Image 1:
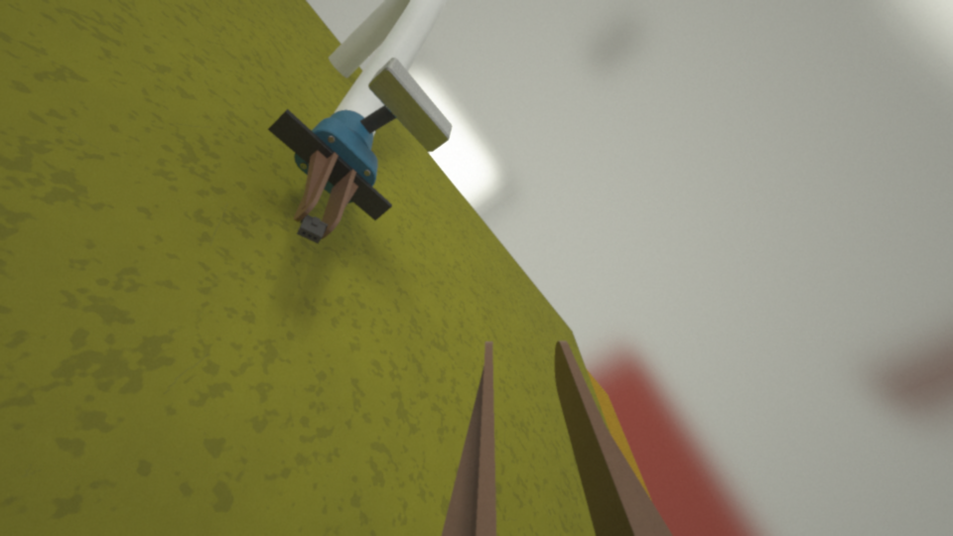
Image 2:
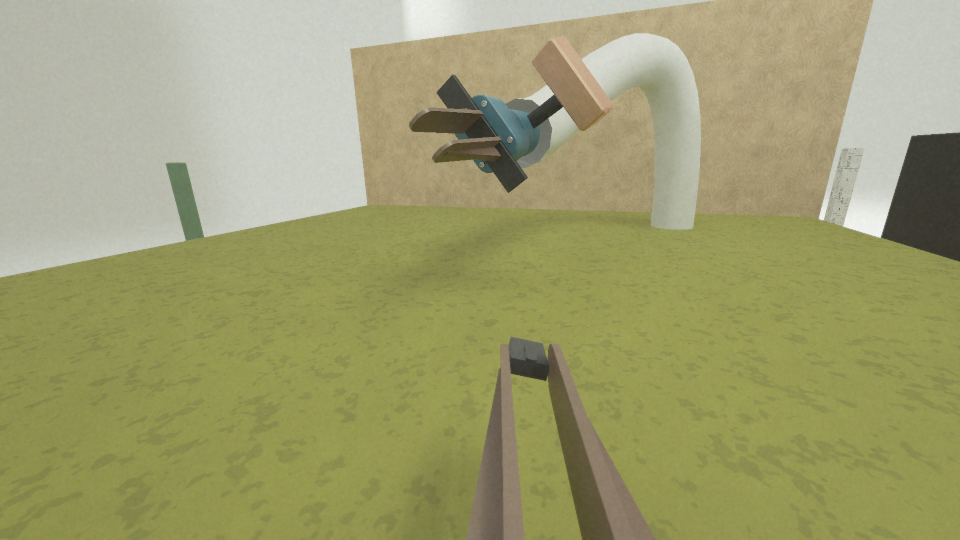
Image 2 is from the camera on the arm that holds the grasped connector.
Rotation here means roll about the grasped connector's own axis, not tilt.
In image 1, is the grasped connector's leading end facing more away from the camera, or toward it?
Toward
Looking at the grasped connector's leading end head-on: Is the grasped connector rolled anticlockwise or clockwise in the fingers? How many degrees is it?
13.8° anticlockwise
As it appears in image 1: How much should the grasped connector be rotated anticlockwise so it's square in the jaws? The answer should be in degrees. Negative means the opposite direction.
-13.8
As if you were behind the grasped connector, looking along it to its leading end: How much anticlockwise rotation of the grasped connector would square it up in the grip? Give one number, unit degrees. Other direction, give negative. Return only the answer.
13.8
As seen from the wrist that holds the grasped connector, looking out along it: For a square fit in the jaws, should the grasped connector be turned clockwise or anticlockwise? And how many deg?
13.8° anticlockwise
